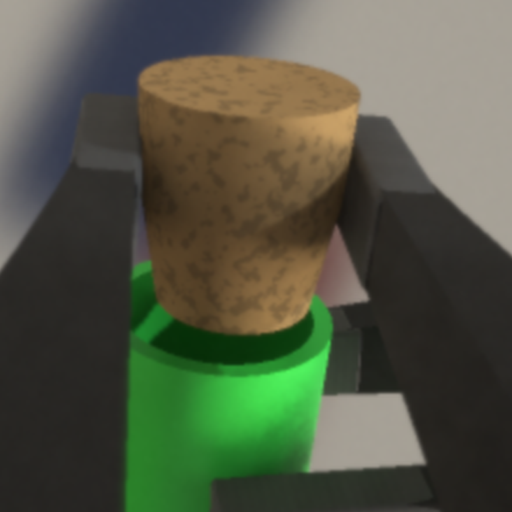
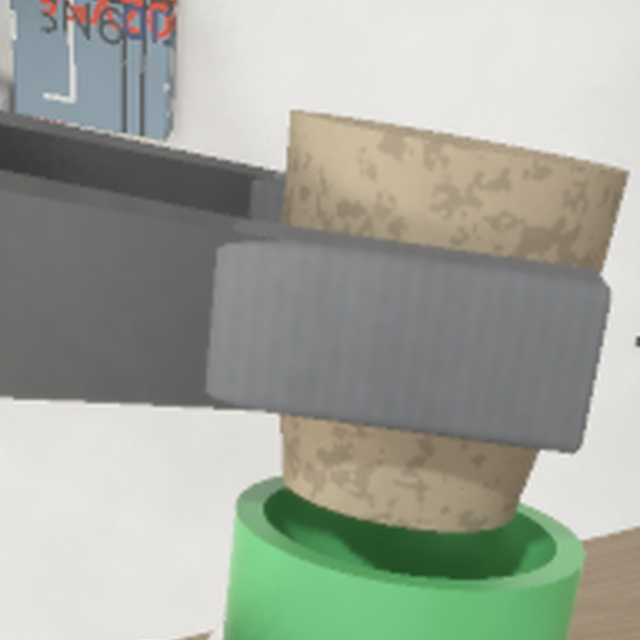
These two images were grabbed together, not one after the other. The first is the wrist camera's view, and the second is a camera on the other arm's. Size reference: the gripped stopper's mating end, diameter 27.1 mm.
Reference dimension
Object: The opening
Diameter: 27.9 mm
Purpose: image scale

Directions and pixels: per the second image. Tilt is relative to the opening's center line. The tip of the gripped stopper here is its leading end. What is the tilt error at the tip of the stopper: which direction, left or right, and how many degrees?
Left, 2°
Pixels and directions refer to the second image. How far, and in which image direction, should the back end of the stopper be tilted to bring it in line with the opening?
2° to the left
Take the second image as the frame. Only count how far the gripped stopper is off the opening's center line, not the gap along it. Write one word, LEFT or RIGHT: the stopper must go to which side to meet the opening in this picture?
RIGHT
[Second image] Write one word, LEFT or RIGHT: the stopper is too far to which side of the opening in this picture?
LEFT
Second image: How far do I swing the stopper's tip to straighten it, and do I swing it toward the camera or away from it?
2°, away from the camera
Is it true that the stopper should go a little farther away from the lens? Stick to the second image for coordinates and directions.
Yes
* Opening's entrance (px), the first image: (216, 309)
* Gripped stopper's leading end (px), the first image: (232, 295)
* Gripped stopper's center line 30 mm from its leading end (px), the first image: (249, 88)
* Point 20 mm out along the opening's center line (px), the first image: (231, 180)
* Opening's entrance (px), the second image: (410, 524)
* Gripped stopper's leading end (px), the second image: (398, 493)
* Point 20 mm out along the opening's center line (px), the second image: (443, 309)
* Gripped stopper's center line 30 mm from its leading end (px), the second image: (458, 148)
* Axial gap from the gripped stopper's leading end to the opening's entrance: 3.4 mm
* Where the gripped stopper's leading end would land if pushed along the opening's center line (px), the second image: (393, 528)
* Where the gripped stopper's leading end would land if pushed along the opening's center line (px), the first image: (229, 316)
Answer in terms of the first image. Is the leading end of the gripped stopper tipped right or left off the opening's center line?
Right
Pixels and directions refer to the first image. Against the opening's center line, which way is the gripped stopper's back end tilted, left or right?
Left
